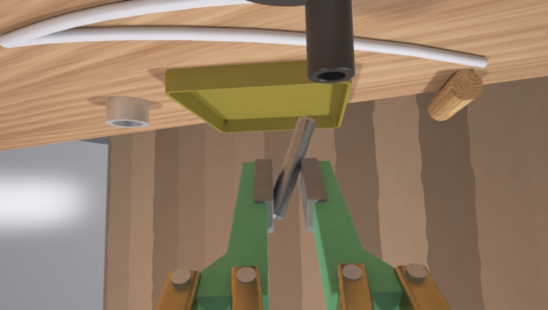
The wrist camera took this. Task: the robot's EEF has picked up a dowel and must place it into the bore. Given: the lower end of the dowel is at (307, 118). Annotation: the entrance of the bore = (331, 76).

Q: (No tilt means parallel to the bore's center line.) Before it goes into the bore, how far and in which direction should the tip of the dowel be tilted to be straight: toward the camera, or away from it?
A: 5° toward the camera
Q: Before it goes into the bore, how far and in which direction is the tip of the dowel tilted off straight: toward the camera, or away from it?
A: 5° away from the camera
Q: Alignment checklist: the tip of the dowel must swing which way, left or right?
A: left
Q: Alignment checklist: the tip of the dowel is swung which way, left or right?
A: right
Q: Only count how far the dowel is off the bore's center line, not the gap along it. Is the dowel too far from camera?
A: Yes
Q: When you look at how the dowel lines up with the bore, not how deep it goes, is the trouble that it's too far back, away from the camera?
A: Yes
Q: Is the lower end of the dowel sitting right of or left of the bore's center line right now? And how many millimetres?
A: 7.9 mm left
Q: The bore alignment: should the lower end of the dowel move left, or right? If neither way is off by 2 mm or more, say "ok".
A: right
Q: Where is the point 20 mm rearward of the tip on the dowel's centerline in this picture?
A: (290, 168)
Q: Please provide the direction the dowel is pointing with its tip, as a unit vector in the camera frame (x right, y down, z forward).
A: [0.33, -0.93, 0.15]
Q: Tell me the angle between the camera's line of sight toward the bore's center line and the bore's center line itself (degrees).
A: 72
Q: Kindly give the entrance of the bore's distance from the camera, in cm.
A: 11.1 cm
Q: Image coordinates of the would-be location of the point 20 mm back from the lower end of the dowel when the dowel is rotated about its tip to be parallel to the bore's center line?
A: (309, 172)
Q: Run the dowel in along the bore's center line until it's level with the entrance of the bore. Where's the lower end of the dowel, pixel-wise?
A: (307, 107)
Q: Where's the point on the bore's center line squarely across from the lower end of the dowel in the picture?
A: (331, 91)
